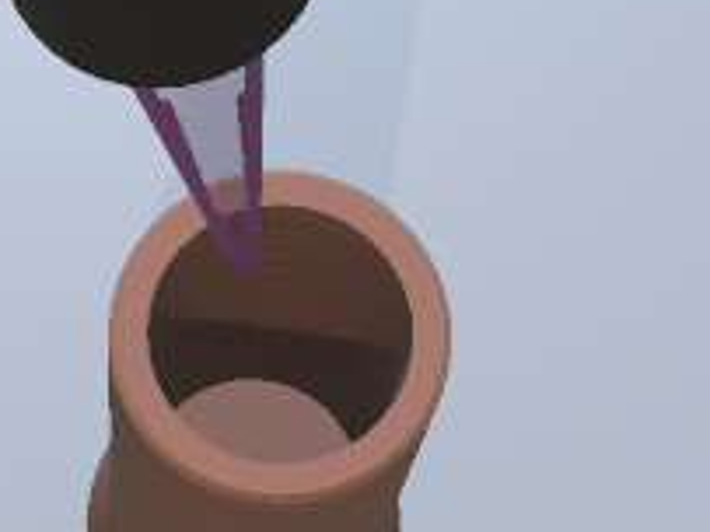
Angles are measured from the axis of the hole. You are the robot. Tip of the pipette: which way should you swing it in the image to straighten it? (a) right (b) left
b

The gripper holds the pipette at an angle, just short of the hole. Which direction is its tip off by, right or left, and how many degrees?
Right, 7 degrees

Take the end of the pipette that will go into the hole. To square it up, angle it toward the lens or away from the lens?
Away from the lens

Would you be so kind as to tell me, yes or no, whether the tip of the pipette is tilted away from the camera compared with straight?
No

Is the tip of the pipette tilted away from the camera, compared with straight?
No

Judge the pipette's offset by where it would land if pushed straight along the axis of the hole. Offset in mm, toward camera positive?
-3.3 mm

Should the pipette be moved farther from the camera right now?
No

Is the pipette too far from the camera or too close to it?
Too far from the camera, by 3.3 mm.

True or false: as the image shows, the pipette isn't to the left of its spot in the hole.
False
